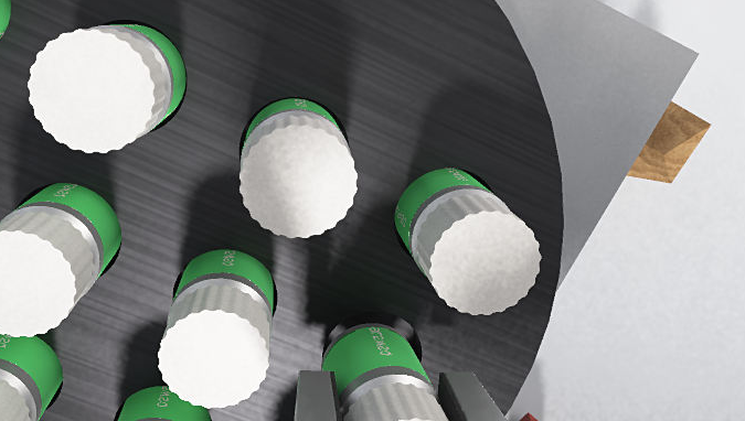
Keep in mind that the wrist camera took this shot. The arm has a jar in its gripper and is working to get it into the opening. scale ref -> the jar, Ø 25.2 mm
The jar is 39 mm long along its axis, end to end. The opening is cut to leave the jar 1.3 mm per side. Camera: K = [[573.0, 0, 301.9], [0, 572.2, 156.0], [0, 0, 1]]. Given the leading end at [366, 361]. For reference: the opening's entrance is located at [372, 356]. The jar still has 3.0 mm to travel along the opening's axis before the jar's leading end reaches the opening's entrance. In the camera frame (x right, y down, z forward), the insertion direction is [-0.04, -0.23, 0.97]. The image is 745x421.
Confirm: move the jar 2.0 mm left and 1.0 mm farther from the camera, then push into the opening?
No. That move goes the wrong way. Swing the jar's back end 4° left, pivoting on its leading end. Move the jar 2.0 mm right and 1.0 mm farther from the camera. Then slide it straight in.
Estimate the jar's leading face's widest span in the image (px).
78
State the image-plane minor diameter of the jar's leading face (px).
68
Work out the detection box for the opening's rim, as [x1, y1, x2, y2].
[322, 311, 421, 400]
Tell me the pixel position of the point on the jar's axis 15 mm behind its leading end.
[379, 396]
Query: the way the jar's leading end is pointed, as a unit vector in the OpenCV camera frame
[-0.12, -0.22, 0.97]
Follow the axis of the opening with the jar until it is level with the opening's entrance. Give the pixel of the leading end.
[364, 355]
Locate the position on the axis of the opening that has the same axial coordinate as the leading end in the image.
[374, 363]
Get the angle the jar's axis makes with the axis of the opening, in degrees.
4
